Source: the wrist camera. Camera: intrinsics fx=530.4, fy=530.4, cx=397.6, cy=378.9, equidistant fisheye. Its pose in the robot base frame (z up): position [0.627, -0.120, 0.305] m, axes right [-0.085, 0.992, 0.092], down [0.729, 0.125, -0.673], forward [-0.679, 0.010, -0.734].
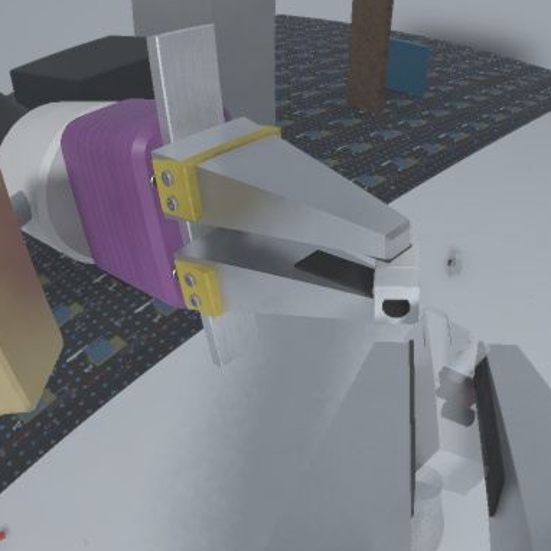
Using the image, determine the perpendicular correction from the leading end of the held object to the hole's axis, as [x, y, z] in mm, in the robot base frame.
[0.6, -8.6, -0.8]

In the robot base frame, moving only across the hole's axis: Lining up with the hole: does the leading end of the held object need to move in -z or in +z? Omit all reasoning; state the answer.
-z

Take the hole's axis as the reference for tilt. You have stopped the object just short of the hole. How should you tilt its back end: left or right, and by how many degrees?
Left, 2°

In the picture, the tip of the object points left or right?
left

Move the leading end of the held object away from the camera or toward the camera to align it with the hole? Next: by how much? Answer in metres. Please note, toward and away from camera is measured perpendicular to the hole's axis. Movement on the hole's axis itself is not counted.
Toward, 0.0003 m

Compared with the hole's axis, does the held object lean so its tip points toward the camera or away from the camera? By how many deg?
Toward, 1°

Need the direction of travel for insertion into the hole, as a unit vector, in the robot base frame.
[-0.99, -0.06, -0.08]

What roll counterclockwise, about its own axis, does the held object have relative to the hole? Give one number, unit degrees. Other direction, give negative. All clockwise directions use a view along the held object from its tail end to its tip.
-30

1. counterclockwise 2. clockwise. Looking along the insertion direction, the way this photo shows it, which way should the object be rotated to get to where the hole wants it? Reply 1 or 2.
1
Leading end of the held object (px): (434, 313)
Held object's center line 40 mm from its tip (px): (450, 451)
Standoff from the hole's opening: 0.0025 m
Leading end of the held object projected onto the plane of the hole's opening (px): (433, 307)
